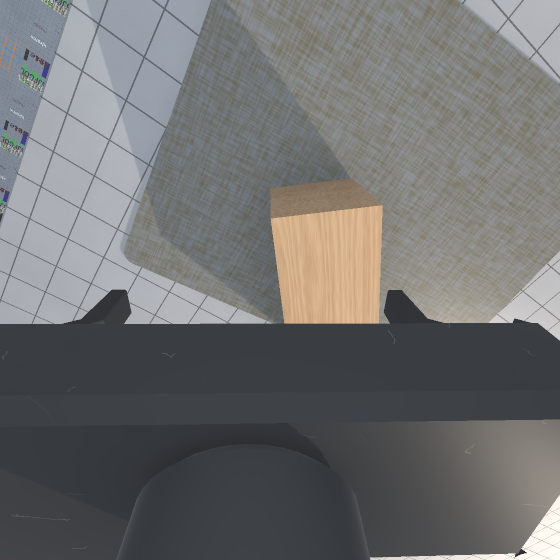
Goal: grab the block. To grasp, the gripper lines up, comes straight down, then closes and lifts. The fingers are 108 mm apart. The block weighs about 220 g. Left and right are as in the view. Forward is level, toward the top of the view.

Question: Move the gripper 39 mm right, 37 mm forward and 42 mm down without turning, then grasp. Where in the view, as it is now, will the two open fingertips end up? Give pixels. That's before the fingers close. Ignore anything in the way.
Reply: [228, 188] and [449, 191]

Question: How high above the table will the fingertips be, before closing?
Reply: 50 mm

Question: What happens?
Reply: It slips out as the fingers close.

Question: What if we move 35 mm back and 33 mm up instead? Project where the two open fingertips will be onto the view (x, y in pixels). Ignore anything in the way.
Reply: [115, 428] and [399, 424]

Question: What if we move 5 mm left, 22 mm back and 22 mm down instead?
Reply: [144, 316] and [356, 316]
